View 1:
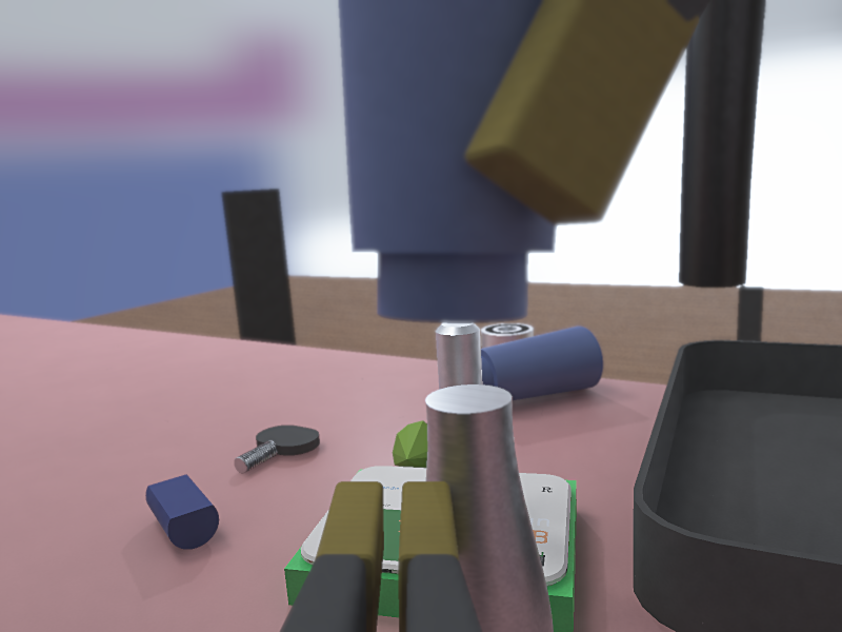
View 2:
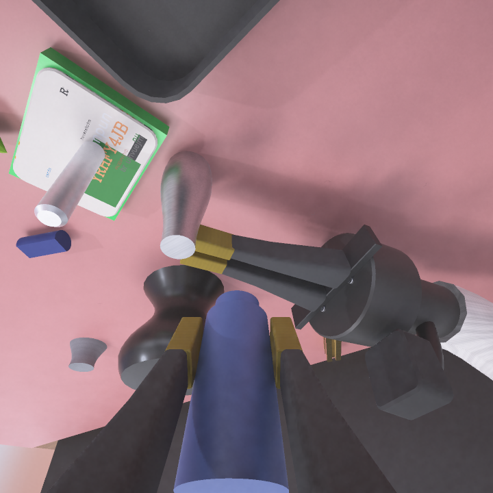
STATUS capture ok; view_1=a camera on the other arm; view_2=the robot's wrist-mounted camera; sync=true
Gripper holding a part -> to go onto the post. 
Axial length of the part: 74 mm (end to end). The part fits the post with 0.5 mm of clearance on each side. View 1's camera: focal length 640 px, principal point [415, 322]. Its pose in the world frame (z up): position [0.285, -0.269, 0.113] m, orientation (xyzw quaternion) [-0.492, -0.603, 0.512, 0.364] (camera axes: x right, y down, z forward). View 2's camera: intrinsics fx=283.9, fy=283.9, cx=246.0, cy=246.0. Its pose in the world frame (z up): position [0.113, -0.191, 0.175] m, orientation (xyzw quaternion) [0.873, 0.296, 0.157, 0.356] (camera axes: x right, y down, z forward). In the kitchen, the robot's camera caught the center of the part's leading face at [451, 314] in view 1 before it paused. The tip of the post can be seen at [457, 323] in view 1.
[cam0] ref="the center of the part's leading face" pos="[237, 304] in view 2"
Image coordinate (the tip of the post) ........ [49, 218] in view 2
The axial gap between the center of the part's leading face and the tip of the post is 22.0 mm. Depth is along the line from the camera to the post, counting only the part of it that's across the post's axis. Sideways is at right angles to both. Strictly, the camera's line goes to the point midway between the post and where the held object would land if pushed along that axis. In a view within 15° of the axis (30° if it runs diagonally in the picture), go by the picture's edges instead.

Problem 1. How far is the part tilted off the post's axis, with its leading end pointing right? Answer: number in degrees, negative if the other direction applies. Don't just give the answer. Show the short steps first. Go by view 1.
Leading end at [451, 314]
30 mm back along its center line: [454, 110]
If it were straight, that would be at [440, 107]
The difference has a component of 13.6 px right
At about 6.99 px/mm, that's 13.6 / 6.99 = 1.9 mm
Its tail end leans asin(1.9 / 30) = 4° that way, so its leading end points left
So: -4
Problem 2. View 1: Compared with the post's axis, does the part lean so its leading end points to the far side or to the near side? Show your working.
Leading end at [451, 314]
30 mm back along its center line: [454, 110]
If it were straight, that would be at [440, 107]
The difference has a component of 2.4 px to the far side
At about 0.78 px/mm, that's 2.4 / 0.78 = 3.1 mm
Its tail end leans asin(3.1 / 30) = 6° that way, so its leading end points to the near side
So: Near side
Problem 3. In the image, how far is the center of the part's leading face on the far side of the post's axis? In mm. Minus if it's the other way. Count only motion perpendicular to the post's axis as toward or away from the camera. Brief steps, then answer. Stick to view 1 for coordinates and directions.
View 1: leading end at [451, 314], post at [457, 323]
View 2: leading end at [237, 304], post at [49, 218]
Let g be the gap along the axis, d the offset away from view 1's camera, and s the offset to the right in view 1
s ≈ -1.0 mm
In view 1 it looks 1.3 mm out along the axis: 0.98 g + 0.22 d = 1.3
In view 2 it looks 89.1 mm across the axis (right is positive): -0.95 d - 0.3 s = 89.1
Solving: g = 22.3 mm, d = -93.5 mm
So: -93.5
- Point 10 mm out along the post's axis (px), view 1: [455, 290]
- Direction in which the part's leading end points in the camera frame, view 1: [0.00, 0.99, 0.11]
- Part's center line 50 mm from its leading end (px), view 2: [234, 409]
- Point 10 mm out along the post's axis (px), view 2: [39, 234]
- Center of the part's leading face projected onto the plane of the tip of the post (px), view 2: [235, 271]
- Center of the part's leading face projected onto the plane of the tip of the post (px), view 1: [459, 451]
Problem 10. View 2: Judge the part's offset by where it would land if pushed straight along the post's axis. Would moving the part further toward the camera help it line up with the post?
Yes
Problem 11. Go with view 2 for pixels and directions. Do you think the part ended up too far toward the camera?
No
